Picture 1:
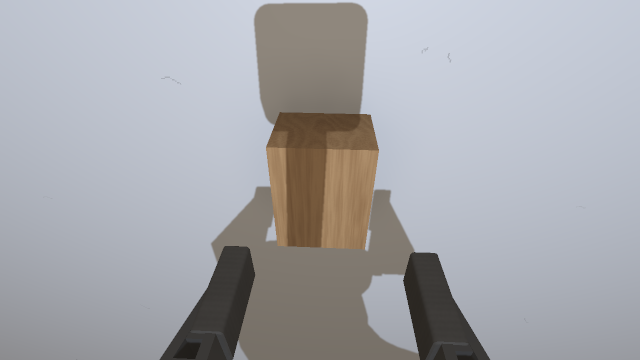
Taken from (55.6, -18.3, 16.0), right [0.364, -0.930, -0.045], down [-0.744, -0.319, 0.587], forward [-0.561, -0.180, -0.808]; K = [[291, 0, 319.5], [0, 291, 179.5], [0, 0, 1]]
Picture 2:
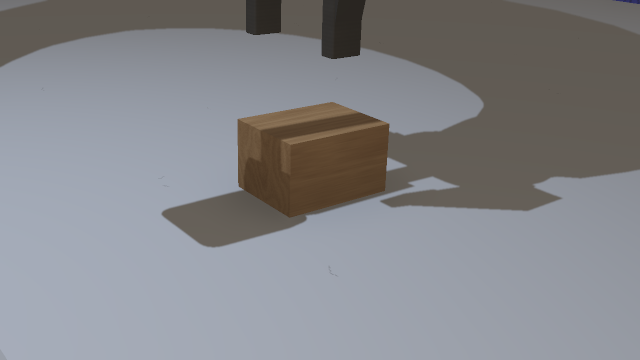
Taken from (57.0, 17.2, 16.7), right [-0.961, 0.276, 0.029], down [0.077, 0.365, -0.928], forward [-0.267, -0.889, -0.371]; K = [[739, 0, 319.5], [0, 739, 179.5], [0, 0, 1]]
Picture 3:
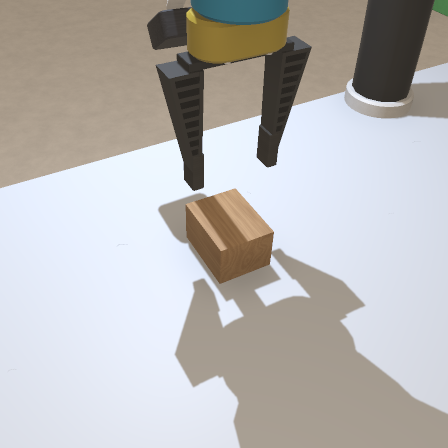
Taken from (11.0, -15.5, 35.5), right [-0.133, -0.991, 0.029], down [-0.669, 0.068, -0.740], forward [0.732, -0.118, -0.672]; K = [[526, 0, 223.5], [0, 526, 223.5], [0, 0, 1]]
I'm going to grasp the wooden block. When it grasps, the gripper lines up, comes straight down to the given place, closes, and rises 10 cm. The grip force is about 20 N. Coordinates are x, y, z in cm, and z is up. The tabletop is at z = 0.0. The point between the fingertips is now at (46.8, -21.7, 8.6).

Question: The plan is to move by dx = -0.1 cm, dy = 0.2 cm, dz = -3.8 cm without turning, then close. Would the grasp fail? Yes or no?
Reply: Yes

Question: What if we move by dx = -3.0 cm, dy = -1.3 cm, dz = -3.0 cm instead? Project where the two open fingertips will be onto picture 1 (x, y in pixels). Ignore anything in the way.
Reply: (275, 254) and (387, 258)

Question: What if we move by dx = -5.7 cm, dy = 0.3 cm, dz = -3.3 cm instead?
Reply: (238, 270) and (339, 274)

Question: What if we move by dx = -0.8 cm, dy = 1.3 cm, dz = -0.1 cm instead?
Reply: (218, 264) and (367, 269)

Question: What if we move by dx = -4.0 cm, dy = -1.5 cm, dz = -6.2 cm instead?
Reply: (281, 227) and (375, 229)

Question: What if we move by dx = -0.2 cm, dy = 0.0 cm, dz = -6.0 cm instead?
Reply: (276, 178) and (384, 180)

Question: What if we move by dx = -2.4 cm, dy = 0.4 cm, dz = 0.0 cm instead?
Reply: (230, 290) and (368, 296)

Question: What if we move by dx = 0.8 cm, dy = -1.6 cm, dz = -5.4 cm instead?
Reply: (308, 180) and (421, 182)
